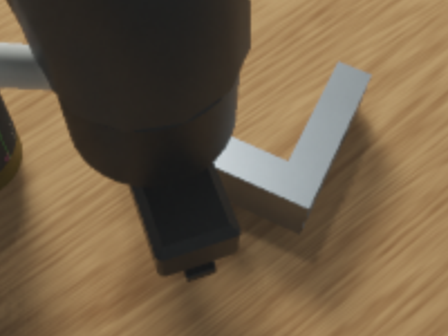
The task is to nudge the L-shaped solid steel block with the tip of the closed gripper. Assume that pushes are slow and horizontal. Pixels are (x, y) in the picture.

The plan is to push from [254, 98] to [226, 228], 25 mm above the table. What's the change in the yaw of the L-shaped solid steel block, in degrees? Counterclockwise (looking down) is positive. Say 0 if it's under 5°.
43
